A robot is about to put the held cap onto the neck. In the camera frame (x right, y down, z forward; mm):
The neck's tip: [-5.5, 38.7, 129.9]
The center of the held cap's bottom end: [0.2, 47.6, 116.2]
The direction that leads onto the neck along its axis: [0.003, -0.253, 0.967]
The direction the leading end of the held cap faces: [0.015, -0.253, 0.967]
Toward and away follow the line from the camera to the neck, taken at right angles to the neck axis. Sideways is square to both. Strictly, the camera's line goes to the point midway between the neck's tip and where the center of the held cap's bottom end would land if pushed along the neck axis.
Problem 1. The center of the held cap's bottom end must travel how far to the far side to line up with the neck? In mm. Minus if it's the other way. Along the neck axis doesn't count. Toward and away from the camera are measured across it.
-4.9

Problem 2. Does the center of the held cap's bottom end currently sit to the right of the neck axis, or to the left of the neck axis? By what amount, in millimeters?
Right, 5.9 mm

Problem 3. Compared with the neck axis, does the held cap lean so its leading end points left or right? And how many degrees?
Right, 1°
